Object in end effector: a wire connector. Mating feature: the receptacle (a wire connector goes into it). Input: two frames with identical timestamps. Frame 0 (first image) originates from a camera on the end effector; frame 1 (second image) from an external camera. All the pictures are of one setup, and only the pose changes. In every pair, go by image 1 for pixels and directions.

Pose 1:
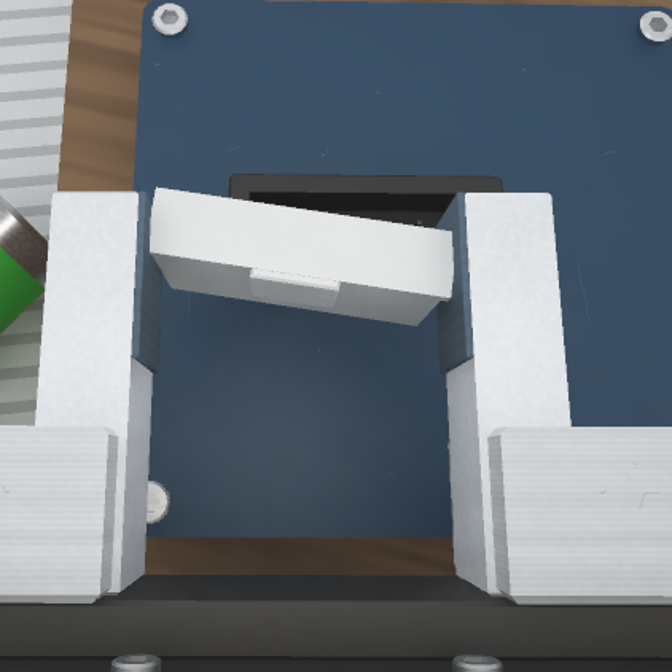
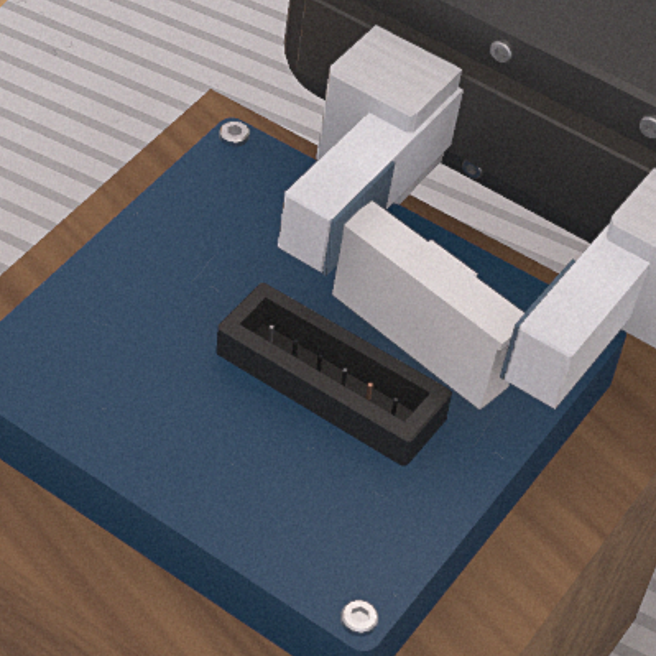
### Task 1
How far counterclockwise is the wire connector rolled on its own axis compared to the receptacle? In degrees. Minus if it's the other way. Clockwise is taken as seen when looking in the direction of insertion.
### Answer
-8.9

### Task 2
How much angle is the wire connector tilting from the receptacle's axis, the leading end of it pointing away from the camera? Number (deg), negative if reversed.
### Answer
1.4

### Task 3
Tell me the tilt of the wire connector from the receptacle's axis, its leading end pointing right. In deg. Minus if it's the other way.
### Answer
1.0

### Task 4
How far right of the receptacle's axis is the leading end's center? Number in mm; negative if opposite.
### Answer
-8.1

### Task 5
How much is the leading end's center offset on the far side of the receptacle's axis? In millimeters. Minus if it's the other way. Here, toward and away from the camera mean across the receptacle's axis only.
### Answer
-14.8
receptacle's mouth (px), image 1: (367, 218)

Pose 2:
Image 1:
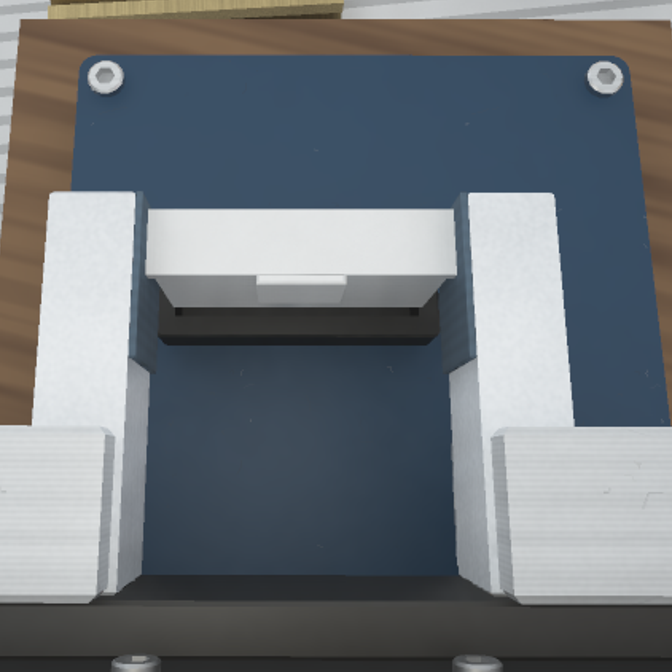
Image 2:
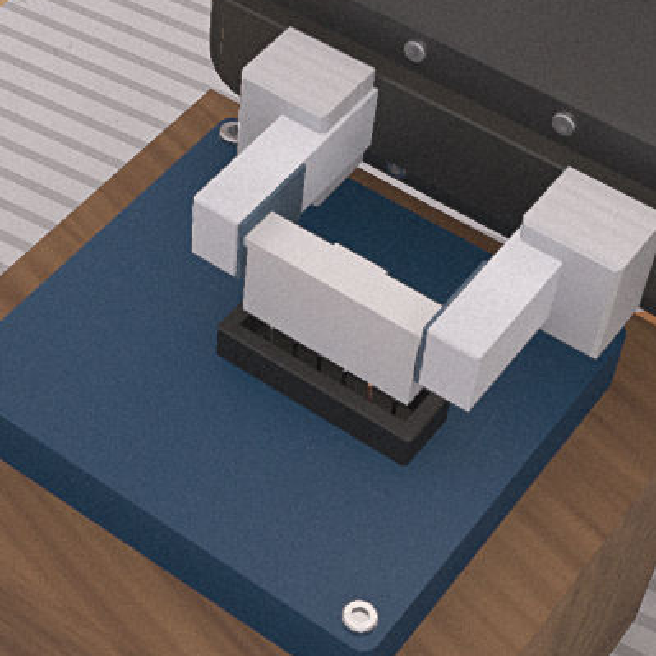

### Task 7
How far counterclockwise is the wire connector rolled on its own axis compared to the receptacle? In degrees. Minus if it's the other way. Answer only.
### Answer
0.0

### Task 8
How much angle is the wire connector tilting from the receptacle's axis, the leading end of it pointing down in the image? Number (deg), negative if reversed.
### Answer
0.0

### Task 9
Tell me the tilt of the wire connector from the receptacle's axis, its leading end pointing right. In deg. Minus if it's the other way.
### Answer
0.0

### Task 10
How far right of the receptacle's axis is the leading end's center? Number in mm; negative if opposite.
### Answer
0.0

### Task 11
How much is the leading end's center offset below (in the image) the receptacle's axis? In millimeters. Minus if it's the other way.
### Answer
0.0
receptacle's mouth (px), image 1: (297, 288)
